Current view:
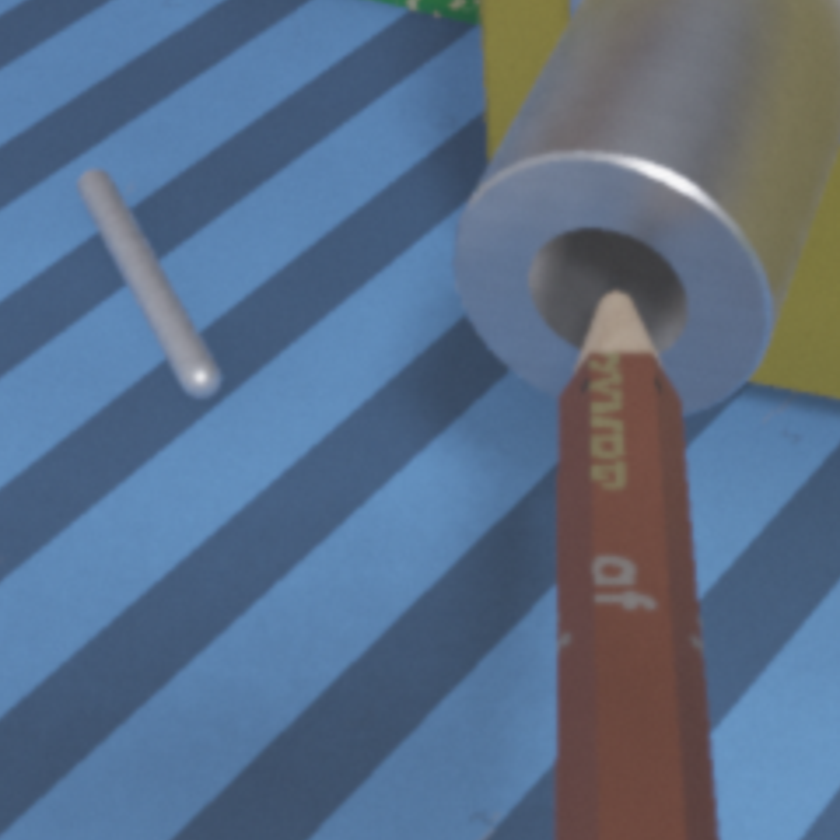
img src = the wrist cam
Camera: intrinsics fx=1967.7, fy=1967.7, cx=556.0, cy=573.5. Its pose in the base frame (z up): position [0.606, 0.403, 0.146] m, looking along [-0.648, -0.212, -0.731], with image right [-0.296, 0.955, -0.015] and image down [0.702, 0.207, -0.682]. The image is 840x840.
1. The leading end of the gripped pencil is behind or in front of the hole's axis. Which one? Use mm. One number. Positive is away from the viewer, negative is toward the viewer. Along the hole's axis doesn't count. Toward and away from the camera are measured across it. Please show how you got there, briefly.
Leading end at (614, 280), hole at (607, 296)
Gap along the axis ≈ 1.8 mm
Pushed straight in, it lands at (621, 265)
Its miss has a component of 33.4 px toward the viewer
Scale that way ≈ 10.03 px/mm
Offset = 33.4 / 10.03 = 3.3 mm
Answer: -3.3
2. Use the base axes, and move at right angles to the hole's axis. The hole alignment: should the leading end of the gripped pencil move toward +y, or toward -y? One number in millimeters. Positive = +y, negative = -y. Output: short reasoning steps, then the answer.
Move to the right ≈ 0.0 mm, along [0.00, 0.95, -0.32]
Move away from the viewer ≈ 3.3 mm, along [0.00, -0.32, -0.95]
y: 0.0 × 0.95 + 3.3 × -0.32 = -1.1 mm
Answer: -1.1
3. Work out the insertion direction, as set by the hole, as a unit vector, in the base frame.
[-1.00, 0.00, 0.00]
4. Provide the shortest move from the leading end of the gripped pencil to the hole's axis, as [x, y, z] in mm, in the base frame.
[0.0, -1.0, -3.2]
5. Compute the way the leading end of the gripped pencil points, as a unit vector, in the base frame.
[-0.94, -0.29, -0.17]
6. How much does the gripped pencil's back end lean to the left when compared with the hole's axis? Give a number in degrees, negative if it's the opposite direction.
-13
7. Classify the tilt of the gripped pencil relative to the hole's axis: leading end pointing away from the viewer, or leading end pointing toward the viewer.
away
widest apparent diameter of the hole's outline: 166 px
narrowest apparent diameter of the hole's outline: 125 px
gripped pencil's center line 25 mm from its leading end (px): (622, 468)
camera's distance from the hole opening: 15.2 cm
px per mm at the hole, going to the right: 13.1
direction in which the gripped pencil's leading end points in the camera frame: [0.00, -0.60, 0.80]
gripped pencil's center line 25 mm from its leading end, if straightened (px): (510, 508)
